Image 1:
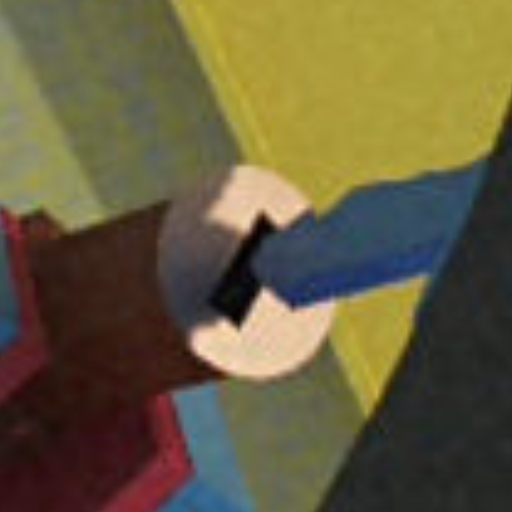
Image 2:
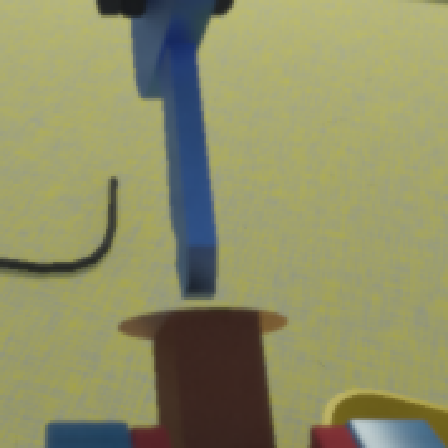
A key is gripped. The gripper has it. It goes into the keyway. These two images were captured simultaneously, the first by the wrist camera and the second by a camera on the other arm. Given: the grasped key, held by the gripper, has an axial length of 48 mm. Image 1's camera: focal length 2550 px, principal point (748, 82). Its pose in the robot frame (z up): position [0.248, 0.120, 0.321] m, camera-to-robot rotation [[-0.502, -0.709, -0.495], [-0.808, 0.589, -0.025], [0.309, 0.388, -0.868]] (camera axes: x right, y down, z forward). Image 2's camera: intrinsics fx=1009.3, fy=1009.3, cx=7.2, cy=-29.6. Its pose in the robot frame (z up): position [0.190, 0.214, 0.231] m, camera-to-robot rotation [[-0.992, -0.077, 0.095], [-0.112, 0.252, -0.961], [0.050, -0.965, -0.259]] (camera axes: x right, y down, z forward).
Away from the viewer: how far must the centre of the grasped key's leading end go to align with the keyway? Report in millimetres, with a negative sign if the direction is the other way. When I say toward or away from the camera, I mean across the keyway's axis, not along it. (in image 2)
0.0
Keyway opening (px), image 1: (249, 270)
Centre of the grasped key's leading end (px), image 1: (271, 263)
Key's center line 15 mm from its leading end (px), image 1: (437, 214)
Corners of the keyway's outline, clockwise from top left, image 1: (259, 209), (292, 238), (238, 332), (204, 303)
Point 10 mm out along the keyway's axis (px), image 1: (355, 238)
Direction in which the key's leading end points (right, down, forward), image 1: [-0.73, 0.23, 0.65]
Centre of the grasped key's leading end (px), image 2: (199, 296)
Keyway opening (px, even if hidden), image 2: (202, 325)
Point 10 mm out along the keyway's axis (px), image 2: (189, 196)
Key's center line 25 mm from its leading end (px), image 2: (170, 9)
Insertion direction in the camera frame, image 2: [0.01, 0.86, -0.51]
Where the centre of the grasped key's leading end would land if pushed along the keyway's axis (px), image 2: (202, 325)
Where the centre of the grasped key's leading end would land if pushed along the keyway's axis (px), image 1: (249, 270)
